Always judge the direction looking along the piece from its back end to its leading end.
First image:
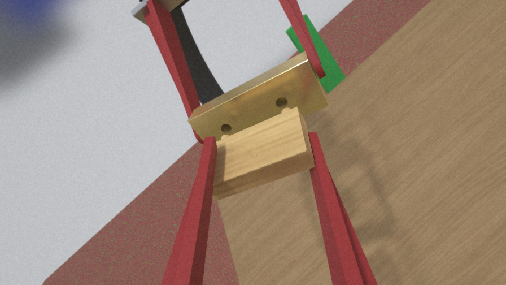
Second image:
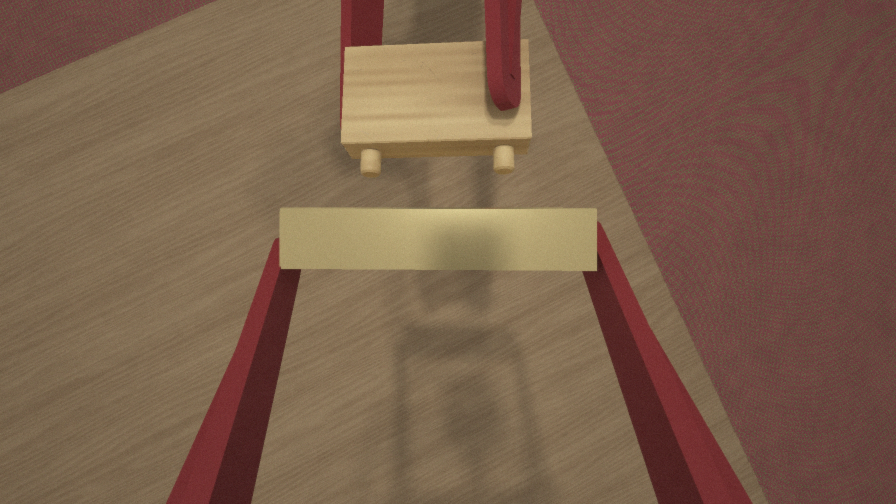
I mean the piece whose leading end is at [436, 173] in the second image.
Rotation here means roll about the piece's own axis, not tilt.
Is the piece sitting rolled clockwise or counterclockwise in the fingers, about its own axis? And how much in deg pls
counterclockwise, 26°
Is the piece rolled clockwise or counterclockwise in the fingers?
counterclockwise
